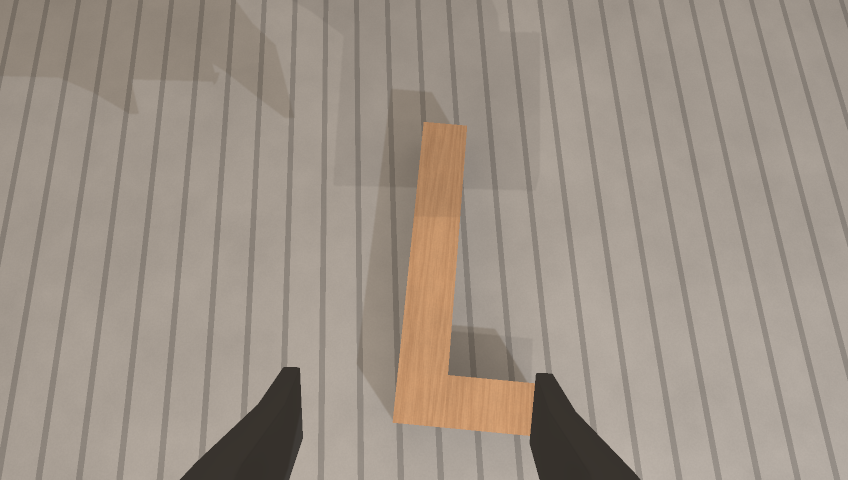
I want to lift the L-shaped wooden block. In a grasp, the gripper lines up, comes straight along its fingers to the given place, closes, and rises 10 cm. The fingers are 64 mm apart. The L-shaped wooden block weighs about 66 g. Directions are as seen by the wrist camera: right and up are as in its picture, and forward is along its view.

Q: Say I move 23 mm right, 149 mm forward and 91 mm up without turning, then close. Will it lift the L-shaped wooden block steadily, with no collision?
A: Yes

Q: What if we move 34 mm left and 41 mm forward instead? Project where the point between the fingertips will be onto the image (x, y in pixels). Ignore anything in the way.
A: (320, 372)
